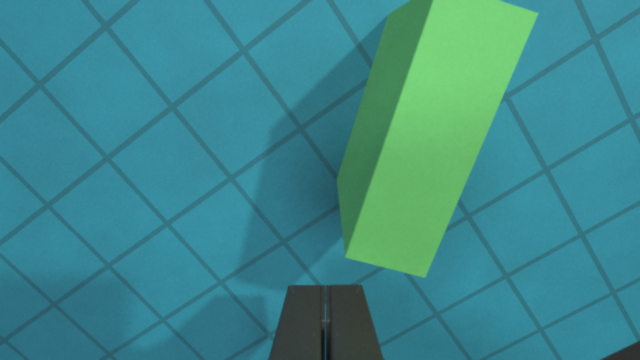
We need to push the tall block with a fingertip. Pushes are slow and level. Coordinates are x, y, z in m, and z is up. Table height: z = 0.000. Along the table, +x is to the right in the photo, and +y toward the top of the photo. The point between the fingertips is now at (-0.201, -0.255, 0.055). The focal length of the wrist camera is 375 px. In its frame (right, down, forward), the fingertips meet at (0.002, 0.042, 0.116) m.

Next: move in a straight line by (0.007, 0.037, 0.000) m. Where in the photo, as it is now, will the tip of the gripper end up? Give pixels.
(350, 207)

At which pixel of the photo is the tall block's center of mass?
(403, 124)

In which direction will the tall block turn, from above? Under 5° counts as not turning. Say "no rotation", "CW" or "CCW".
CW
